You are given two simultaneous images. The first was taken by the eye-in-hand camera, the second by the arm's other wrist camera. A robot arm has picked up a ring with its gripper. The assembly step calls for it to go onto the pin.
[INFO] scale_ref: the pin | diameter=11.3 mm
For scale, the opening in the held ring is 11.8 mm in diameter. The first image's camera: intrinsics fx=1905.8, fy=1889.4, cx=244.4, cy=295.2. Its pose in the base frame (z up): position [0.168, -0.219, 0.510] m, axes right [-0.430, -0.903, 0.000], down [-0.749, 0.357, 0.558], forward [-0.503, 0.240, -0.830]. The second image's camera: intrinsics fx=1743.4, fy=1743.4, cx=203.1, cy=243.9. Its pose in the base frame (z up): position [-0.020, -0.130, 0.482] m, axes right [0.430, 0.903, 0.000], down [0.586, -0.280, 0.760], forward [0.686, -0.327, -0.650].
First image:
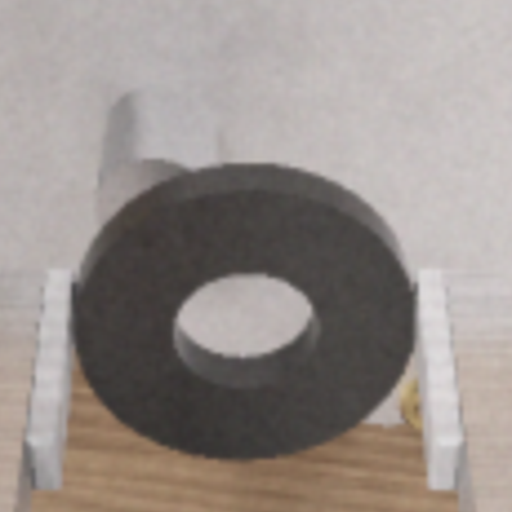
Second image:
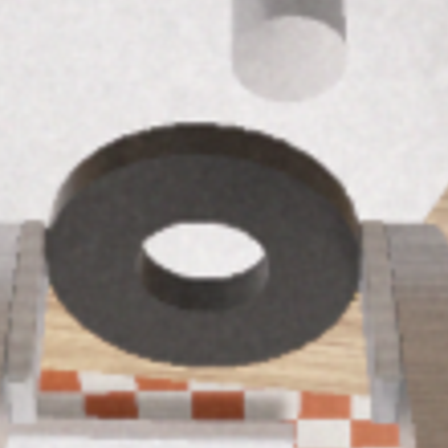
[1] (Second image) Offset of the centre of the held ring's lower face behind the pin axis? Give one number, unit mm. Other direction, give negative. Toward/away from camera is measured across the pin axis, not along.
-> +3
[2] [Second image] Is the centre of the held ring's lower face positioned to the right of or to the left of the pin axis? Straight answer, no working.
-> left
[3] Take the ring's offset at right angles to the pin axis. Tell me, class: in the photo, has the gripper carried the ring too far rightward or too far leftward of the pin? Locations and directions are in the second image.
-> It has carried it too far leftward.
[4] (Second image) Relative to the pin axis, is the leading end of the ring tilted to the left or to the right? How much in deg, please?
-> right, 2°
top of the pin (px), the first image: [155, 211]
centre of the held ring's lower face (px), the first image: [243, 301]
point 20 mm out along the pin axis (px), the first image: [146, 334]
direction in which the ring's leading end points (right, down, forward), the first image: [-0.04, -0.59, 0.80]
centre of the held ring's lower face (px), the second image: [204, 233]
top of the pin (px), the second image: [289, 60]
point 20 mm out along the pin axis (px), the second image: [296, 216]
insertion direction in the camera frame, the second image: [0.00, -0.76, 0.65]
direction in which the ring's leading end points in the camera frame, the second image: [0.04, -0.73, 0.68]
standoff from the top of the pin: 19 mm
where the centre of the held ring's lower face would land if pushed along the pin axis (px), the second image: [204, 83]
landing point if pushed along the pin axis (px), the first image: [243, 183]
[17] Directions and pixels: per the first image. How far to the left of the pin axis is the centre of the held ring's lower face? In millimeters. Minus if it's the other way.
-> -8
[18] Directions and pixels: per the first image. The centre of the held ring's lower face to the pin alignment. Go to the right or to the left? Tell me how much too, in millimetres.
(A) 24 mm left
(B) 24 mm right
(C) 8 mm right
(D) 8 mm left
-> D
